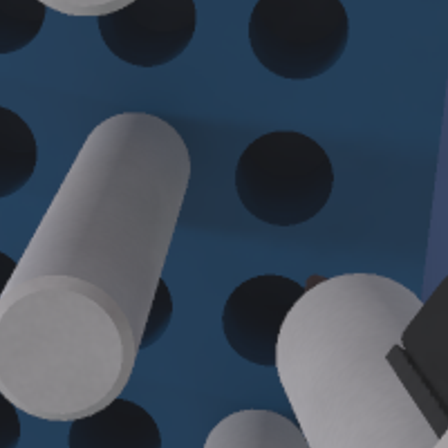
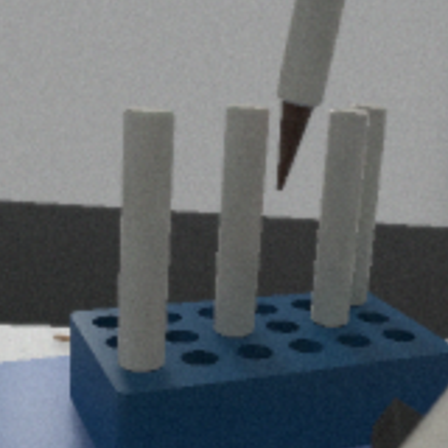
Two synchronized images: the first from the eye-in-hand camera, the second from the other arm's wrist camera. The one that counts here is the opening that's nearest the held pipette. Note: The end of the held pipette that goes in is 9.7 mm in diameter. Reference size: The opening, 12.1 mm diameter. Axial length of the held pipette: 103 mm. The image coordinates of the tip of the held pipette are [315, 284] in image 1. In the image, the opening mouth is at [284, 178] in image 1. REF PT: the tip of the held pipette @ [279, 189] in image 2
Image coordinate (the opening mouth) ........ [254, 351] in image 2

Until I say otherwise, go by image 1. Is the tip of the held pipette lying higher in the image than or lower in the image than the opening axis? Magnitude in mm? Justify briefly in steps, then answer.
Tip at [315, 284], opening at [284, 178]
Gap along the axis ≈ 54.0 mm
Pushed straight in, it lands at [319, 163]
Its miss has a component of 16.1 px toward the top of the picture
Scale that way ≈ 7.94 px/mm
Offset = 16.1 / 7.94 = 2.0 mm
Answer: higher, 2.0 mm
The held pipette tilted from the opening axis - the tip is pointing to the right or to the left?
left
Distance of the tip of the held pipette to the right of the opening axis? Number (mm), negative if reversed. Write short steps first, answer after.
Tip at [315, 284], opening at [284, 178]
Gap along the axis ≈ 54.0 mm
Pushed straight in, it lands at [319, 163]
Its miss has a component of 34.9 px to the right
Scale that way ≈ 8.18 px/mm
Offset = 34.9 / 8.18 = 4.3 mm
Answer: 4.3
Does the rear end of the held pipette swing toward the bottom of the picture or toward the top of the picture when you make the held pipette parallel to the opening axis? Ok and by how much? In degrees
down, 4°
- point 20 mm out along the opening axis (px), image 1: [279, 218]
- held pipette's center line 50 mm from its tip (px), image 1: [400, 422]
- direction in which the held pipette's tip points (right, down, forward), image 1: [0.00, -0.22, 0.98]
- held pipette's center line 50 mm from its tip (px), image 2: [315, 22]
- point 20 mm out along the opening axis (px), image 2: [259, 292]
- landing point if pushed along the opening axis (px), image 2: [266, 355]
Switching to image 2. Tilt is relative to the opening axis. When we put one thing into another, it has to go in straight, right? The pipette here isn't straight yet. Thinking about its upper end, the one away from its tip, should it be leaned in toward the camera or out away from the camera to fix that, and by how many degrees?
Out away from the camera, 5 degrees.
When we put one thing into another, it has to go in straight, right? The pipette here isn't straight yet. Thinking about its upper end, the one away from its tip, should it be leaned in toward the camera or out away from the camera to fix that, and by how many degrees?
Out away from the camera, 5 degrees.
